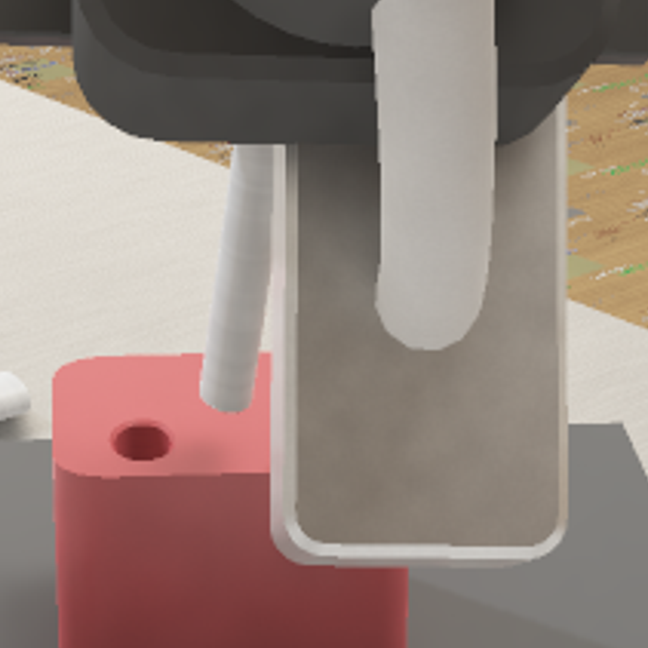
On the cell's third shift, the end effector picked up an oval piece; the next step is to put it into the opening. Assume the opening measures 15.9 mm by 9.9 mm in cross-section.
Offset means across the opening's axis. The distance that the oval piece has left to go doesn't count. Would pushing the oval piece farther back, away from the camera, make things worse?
No
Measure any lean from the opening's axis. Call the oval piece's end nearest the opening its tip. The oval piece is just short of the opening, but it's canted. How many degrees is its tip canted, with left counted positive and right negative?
+8°
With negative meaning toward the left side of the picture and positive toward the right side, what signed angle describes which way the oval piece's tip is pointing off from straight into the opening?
-8°
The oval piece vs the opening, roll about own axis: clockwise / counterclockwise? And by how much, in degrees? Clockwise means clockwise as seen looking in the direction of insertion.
0°
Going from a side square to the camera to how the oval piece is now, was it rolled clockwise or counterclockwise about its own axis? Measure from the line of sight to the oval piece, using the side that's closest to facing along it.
counterclockwise
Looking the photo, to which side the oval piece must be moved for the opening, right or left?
Left
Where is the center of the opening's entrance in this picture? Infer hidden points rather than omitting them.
(142, 439)
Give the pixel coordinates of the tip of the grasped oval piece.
(225, 396)
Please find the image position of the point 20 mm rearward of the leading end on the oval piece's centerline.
(241, 286)
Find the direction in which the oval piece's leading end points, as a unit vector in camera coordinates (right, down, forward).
[-0.15, 0.91, 0.39]
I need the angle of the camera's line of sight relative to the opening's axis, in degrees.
65°
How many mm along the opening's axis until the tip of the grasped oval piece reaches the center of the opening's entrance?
10 mm
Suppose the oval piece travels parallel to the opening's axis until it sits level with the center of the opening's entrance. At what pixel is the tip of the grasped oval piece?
(225, 451)
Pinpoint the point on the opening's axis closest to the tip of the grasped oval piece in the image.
(141, 384)
